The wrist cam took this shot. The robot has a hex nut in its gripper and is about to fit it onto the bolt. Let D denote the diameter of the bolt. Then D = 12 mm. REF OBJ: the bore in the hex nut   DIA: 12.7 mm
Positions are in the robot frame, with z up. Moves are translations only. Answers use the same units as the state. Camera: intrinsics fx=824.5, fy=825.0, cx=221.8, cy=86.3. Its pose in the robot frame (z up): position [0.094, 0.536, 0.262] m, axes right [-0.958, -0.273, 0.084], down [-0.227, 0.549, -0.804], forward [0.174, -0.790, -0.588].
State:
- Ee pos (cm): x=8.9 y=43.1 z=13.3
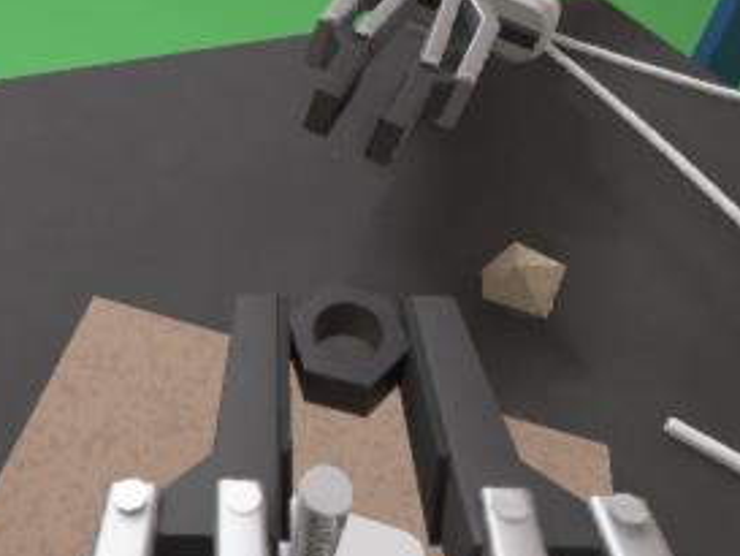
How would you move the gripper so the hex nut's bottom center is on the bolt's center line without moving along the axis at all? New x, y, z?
x=8.5 y=43.1 z=13.3
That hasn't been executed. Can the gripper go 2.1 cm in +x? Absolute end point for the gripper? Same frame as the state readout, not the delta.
x=11.0 y=43.1 z=13.3
